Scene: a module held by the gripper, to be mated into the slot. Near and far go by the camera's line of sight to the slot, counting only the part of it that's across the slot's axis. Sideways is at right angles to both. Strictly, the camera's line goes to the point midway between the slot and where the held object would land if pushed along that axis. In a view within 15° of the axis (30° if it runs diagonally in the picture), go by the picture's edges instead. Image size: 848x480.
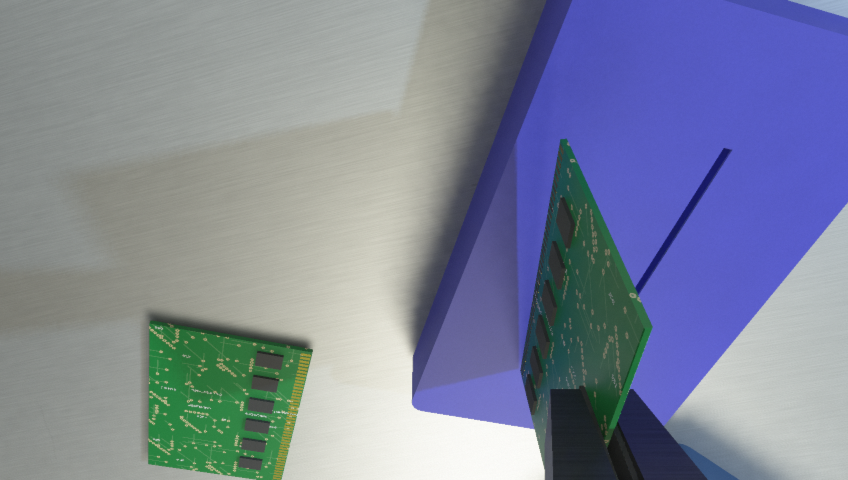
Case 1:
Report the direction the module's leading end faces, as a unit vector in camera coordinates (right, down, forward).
[-0.09, -0.67, 0.73]
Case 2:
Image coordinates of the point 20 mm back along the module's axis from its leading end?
(556, 327)
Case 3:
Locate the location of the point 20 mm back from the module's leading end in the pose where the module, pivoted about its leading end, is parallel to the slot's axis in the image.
(550, 324)
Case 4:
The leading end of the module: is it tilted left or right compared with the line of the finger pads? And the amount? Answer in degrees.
5° left
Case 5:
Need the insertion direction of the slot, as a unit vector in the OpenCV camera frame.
[0.00, -0.62, 0.78]
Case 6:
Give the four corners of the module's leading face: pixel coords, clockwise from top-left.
(558, 146), (565, 146), (525, 365), (520, 366)
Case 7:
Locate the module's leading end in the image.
(539, 273)
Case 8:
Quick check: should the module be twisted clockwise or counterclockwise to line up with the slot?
clockwise
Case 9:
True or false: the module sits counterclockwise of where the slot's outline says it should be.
True.
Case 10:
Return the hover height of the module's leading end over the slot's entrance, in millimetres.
4.2
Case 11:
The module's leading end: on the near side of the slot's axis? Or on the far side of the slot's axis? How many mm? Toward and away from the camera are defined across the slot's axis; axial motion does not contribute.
17.5 mm to the near side
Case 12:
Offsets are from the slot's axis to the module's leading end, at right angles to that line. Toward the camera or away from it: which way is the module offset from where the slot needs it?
Toward
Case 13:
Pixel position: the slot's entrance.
(644, 279)
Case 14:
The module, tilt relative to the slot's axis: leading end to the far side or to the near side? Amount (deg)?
6° to the near side
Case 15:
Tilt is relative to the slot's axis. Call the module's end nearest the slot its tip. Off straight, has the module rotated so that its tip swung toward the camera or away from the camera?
Toward the camera
